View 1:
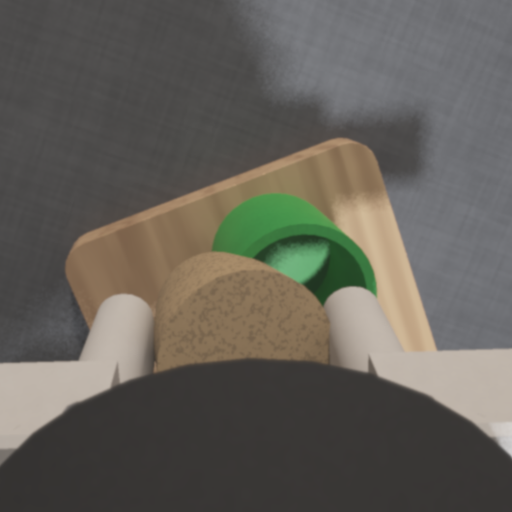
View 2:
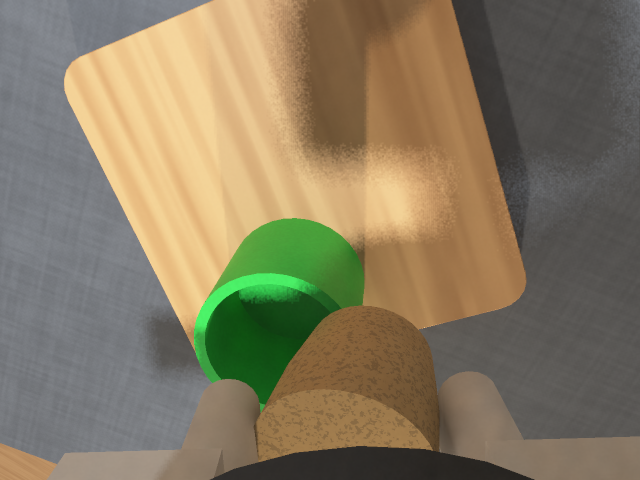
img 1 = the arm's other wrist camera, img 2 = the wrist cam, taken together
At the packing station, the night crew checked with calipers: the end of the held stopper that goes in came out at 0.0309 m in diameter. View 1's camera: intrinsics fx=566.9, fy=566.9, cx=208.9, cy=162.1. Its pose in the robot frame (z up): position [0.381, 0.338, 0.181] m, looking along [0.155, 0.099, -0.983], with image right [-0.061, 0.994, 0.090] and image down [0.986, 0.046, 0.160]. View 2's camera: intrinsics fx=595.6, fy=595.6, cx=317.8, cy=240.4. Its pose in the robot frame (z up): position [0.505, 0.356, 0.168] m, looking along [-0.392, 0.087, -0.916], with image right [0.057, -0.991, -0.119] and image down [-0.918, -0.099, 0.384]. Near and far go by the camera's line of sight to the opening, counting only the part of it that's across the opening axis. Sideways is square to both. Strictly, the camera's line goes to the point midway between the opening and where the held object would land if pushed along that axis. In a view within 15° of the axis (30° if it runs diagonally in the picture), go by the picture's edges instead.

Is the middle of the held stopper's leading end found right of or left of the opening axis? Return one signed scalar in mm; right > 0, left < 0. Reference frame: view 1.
-20

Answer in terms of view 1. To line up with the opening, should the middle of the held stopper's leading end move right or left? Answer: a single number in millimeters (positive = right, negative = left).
+20

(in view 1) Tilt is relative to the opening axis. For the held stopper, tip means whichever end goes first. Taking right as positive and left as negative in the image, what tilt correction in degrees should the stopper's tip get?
8.5°

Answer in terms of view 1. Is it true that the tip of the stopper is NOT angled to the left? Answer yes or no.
no

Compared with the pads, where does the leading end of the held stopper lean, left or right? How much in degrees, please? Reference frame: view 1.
left, 13.5°

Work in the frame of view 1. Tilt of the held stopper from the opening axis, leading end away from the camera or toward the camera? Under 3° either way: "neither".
neither

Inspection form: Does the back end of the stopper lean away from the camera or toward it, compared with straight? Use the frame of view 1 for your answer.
The back end leans 2.1° toward the camera.

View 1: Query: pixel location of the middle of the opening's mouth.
(301, 299)

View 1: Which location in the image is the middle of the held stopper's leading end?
(213, 308)

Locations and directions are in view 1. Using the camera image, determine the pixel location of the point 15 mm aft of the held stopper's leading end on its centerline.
(229, 332)

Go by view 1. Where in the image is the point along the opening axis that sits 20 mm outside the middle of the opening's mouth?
(326, 338)

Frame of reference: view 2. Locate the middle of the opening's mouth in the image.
(274, 348)

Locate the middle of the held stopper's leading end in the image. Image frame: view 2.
(369, 357)

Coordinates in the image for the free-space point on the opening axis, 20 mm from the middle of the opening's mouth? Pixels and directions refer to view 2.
(254, 406)

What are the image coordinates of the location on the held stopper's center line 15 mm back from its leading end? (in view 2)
(357, 406)

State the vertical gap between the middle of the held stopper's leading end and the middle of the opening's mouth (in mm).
2 mm

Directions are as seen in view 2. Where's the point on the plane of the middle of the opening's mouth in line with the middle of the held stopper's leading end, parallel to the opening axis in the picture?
(370, 351)

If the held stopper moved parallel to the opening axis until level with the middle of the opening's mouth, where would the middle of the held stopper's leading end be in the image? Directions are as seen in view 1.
(212, 304)

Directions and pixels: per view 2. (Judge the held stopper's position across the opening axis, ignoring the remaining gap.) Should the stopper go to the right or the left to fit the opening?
It should go to the left.
